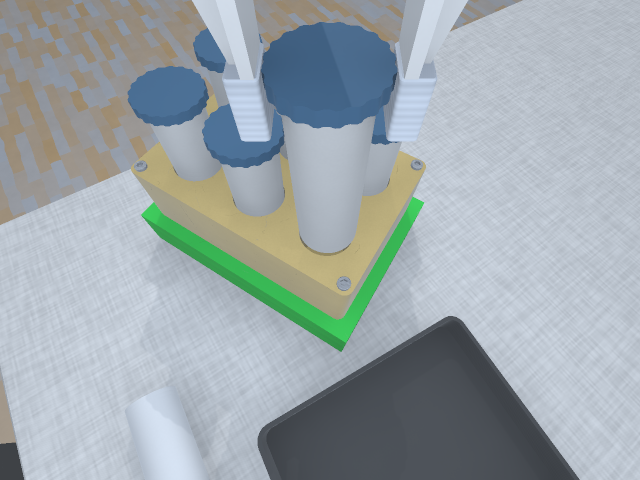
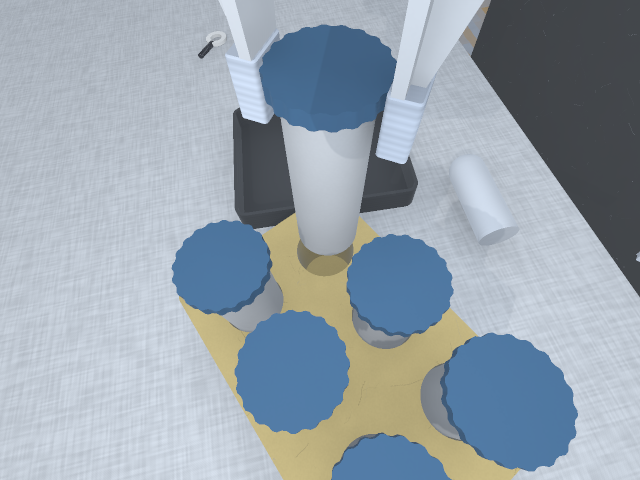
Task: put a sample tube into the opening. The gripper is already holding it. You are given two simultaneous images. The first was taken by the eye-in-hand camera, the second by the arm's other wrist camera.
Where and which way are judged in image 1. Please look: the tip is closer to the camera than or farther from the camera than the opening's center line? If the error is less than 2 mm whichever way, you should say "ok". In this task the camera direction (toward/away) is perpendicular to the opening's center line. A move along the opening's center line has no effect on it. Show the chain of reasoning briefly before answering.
Image 1: tip at [327, 227], opening at [326, 231]
Image 2: tip at [327, 230], opening at [325, 249]
Let g be the gap along the axis, d the offset away from image 1's camera, and s the offset to the right in image 1
s ≈ 0.5 mm
In image 1 it looks 1.5 mm out along the axis: 0.49 g + 0.87 d = 1.5
In image 2 it looks 9.2 mm out along the axis: 0.43 g - 0.77 d + 0.47 s = 9.2
Solving: g = 11.9 mm, d = -5.0 mm
Answer: closer
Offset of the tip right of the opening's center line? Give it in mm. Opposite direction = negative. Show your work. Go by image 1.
Tip at [327, 227], opening at [326, 231]
Gap along the axis ≈ 11.9 mm
Pushed straight in, it lands at [326, 239]
Its miss has a component of 1.0 px right
Scale that way ≈ 1.93 px/mm
Offset = 1.0 / 1.93 = 0.5 mm
Answer: 0.5
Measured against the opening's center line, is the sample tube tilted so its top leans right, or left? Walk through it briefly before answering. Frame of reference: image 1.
Tip at [327, 227]
50 mm back along its center line: [328, 158]
If it were straight, that would be at [334, 156]
The difference has a component of 5.9 px left
At about 2.87 px/mm, that's 5.9 / 2.87 = 2.1 mm
Its top leans asin(2.1 / 50) = 2° that way, so its tip points right
Answer: left
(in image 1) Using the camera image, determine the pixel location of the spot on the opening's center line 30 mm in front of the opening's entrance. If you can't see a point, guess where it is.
[329, 197]
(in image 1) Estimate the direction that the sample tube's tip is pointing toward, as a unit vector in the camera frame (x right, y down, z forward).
[0.02, 0.45, 0.89]
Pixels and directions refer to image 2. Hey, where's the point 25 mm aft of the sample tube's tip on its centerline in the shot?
[327, 201]
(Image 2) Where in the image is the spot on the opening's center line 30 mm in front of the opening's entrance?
[321, 219]
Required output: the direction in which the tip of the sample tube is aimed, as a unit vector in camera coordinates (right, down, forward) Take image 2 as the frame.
[0.02, 0.45, 0.89]
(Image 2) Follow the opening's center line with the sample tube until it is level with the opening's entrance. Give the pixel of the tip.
[328, 241]
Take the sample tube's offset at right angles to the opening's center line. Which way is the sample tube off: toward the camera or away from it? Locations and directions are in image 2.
Away from the camera, 4.5 mm.
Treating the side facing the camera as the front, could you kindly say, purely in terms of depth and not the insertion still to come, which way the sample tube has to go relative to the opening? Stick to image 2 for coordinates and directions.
Toward the front
